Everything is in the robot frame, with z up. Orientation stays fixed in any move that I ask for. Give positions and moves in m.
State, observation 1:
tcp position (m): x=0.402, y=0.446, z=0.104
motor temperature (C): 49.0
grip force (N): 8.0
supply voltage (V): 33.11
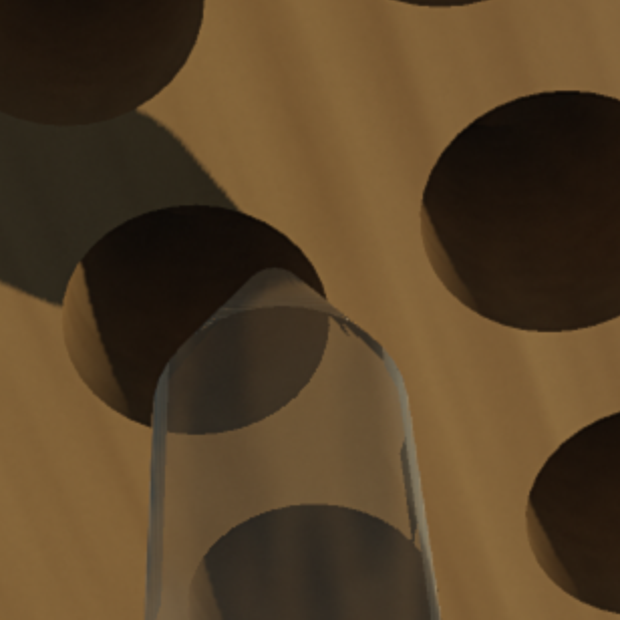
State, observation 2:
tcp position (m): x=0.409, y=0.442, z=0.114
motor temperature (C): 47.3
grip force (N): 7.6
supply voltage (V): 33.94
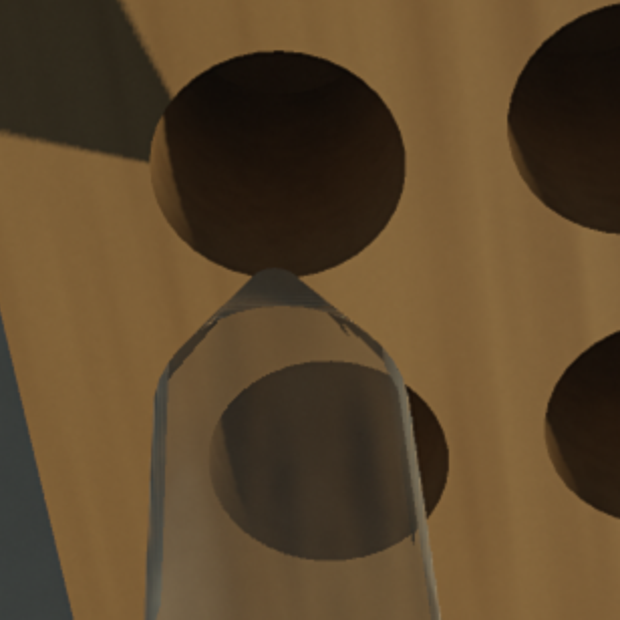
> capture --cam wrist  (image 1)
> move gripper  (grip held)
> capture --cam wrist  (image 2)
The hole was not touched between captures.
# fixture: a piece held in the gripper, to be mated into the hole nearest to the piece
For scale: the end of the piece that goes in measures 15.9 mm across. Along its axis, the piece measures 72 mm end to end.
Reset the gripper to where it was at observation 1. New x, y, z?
x=0.402, y=0.446, z=0.104
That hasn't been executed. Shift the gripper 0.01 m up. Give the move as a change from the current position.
x=0.000, y=0.000, z=0.010
